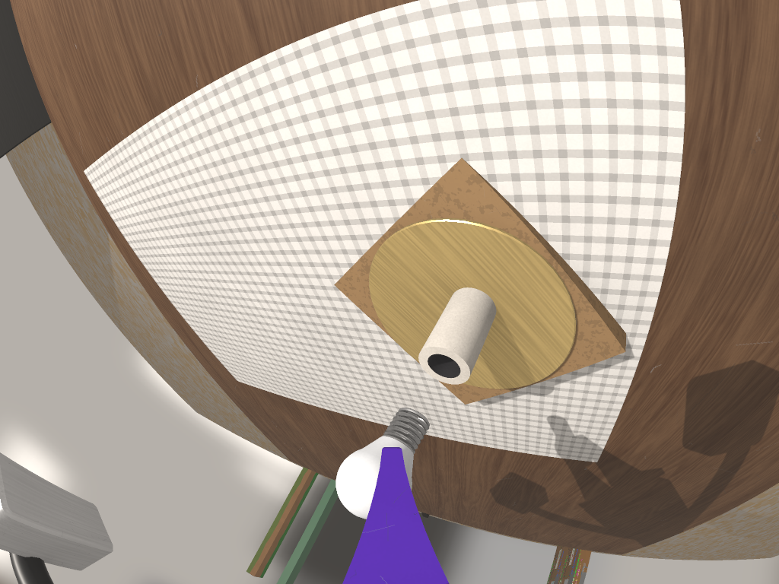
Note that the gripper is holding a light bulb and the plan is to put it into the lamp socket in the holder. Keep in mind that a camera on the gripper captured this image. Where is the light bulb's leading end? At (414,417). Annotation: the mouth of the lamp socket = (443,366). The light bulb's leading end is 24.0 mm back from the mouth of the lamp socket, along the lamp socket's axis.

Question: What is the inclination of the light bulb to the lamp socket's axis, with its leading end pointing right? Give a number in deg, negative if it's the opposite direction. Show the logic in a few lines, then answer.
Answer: Leading end at (414,417)
30 mm back along its center line: (366,494)
If it were straight, that would be at (370,495)
The difference has a component of 3.4 px left
At about 3.39 px/mm, that's 3.4 / 3.39 = 1.0 mm
Its back end leans asin(1.0 / 30) = 2° that way, so its leading end points right
Answer: 2
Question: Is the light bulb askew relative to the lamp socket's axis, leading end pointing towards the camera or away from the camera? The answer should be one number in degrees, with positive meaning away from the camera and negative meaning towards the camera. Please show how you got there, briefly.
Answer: If it were straight, the light bulb would be seen about 64° from end-on
It's seen about 66° from end-on
Its back end leans 66 - 64 = 2° away from the camera, so its leading end points towards the camera
Answer: -2
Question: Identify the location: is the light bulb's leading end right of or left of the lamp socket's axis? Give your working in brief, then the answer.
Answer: Leading end at (414,417), lamp socket at (443,366)
Gap along the axis ≈ 24.0 mm
Pushed straight in, it lands at (442,364)
Its miss has a component of 2.0 px left
Scale that way ≈ 2.74 px/mm
Offset = 2.0 / 2.74 = 0.7 mm
Answer: left
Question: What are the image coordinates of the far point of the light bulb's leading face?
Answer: (411,423)
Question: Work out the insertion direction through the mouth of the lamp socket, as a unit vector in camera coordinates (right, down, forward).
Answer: [0.46, -0.61, 0.65]
